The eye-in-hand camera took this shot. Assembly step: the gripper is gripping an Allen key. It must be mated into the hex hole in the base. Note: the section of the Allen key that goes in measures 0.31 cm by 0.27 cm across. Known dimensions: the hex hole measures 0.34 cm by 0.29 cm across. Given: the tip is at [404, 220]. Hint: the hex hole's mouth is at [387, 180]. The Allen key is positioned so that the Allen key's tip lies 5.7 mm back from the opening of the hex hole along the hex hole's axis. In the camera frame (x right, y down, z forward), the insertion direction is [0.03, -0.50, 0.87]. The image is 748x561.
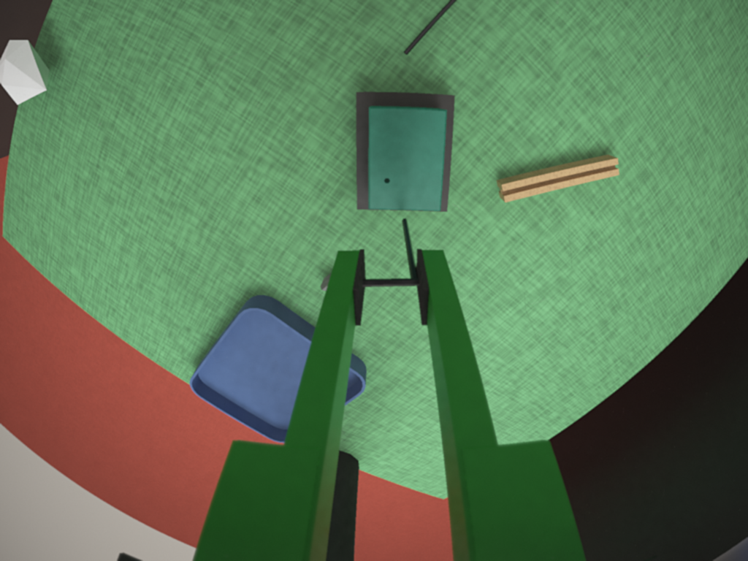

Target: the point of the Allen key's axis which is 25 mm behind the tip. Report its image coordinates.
[407, 238]

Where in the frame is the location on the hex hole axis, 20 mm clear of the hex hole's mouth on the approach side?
[387, 190]

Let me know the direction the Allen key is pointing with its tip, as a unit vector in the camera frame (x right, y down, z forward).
[0.02, -0.50, 0.87]

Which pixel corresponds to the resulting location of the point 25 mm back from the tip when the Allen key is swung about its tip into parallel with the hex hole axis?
[406, 238]

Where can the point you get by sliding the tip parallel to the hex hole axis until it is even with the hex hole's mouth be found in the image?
[404, 217]

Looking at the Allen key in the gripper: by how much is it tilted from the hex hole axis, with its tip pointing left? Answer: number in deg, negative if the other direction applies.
1

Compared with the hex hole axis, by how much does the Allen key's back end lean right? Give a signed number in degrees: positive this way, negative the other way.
1

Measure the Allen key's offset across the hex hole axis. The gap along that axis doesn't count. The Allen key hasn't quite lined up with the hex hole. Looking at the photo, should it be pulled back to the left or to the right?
It should be pulled back to the left.

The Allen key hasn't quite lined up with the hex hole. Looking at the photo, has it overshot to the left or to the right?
It has overshot to the right.

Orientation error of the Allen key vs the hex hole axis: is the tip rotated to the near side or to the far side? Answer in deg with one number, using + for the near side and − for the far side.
0

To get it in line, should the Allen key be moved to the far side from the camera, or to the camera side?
To the camera side, 22 mm.

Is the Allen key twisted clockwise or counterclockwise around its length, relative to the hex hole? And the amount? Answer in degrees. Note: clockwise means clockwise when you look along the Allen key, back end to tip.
Hard to tell from this view: somewhere between 25° clockwise and 19° counterclockwise. A closer look or another angle would help.
